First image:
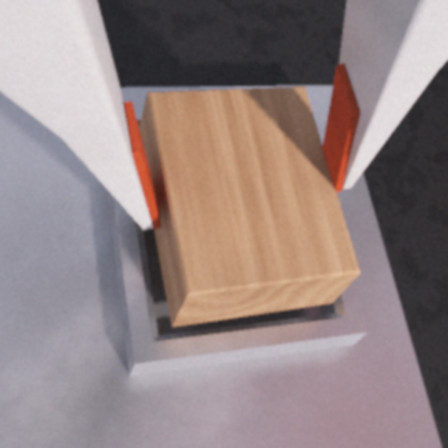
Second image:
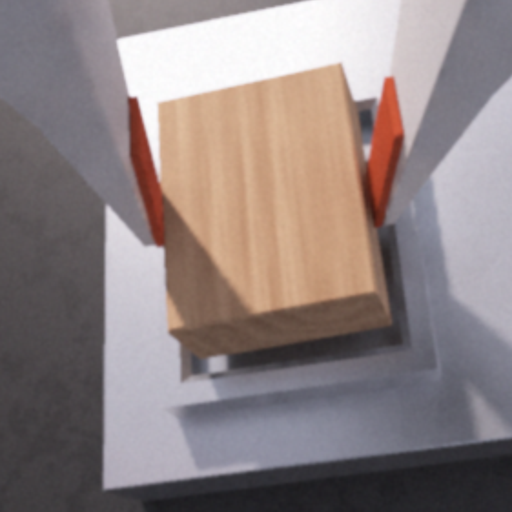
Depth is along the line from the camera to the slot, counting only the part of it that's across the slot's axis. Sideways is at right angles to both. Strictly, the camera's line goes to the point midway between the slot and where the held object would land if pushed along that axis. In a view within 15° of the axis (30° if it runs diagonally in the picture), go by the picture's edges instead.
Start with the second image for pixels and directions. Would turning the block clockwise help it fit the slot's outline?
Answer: Yes.
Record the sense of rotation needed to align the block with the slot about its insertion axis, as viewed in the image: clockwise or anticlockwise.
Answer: clockwise
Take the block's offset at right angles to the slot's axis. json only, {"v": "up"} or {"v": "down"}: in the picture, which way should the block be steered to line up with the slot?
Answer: {"v": "down"}
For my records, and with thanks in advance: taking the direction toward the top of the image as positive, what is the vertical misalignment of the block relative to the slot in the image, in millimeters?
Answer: +0.8 mm
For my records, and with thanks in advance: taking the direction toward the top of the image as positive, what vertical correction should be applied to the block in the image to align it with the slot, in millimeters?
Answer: -0.8 mm
